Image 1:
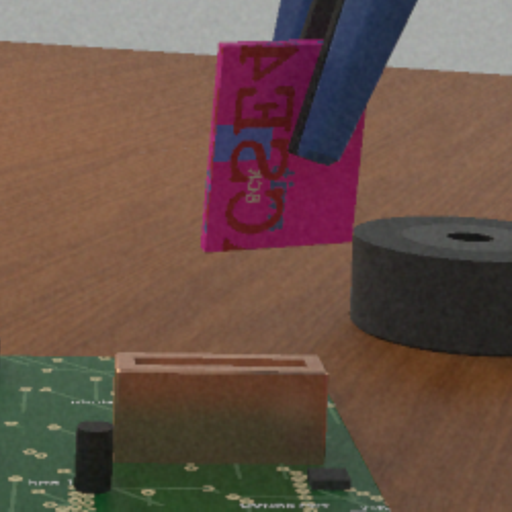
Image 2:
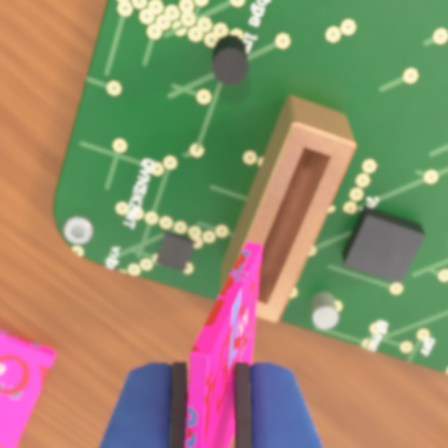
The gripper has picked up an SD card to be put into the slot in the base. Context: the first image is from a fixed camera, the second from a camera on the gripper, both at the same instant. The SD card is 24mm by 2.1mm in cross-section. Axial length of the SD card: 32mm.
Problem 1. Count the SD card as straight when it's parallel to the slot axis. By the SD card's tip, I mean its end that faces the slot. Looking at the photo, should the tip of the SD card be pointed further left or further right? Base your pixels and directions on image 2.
It should be pointed further left.
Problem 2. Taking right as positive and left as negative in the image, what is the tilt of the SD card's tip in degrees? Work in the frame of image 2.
12°
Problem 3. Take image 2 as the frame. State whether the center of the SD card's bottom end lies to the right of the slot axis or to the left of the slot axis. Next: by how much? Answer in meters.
left, 0.006 m
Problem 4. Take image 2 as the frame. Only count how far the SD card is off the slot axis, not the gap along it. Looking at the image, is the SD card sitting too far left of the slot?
Yes
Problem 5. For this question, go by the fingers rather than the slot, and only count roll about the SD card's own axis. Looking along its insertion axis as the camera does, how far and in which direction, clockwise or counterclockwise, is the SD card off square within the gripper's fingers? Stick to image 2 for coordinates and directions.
It's 3° clockwise off square in the fingers.
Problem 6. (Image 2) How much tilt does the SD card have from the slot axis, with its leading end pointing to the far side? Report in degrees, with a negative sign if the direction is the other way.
4
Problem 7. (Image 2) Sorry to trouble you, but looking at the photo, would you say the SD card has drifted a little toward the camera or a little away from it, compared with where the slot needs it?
away
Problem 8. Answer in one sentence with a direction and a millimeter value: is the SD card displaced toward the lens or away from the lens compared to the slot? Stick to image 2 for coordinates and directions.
It is displaced 5 mm away from the lens.
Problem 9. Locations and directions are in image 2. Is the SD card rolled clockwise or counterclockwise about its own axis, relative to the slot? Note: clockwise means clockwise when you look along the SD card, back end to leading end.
counterclockwise
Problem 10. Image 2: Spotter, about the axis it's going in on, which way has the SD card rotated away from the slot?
Counterclockwise
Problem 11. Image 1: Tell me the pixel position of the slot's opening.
x=220, y=362
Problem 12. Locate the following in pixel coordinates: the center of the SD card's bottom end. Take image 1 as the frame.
x=276, y=245
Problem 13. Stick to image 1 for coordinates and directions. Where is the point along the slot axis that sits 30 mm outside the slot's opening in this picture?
x=229, y=165
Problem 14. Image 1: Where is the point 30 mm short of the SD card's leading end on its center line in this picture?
x=295, y=54
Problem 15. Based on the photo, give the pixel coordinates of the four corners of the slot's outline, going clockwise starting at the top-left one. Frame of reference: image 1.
x=134, y=356, x=303, y=359, x=307, y=367, x=135, y=364
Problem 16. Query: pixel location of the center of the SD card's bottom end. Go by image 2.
x=247, y=321
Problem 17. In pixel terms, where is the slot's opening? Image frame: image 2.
x=284, y=229
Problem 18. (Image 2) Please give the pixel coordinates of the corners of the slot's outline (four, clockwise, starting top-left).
x=304, y=146, x=331, y=156, x=267, y=305, x=242, y=296
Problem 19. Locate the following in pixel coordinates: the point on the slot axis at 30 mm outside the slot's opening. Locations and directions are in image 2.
x=296, y=326
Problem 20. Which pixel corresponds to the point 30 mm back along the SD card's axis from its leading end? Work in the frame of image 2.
x=197, y=437
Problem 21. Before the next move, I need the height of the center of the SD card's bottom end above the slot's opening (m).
0.019 m
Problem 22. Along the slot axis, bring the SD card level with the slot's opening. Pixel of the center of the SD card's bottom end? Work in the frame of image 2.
x=245, y=263
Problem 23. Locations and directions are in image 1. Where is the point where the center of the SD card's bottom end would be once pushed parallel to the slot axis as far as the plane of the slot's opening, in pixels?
x=271, y=369
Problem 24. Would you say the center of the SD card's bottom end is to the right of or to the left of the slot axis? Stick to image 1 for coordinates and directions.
right
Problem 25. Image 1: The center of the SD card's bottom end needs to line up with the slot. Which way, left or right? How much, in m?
left, 0.008 m
